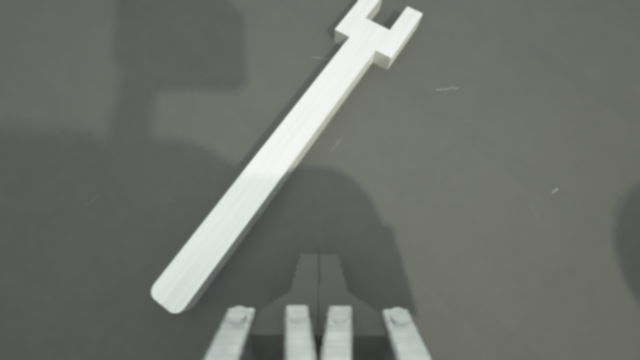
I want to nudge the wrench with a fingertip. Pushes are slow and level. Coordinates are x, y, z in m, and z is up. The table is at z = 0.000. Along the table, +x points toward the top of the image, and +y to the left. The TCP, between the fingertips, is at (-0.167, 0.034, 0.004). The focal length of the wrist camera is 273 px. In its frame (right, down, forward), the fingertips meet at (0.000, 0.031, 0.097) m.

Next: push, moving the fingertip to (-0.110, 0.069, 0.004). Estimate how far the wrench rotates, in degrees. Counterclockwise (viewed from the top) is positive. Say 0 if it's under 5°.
-28

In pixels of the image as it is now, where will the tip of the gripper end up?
(235, 122)

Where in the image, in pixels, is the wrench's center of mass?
(311, 115)
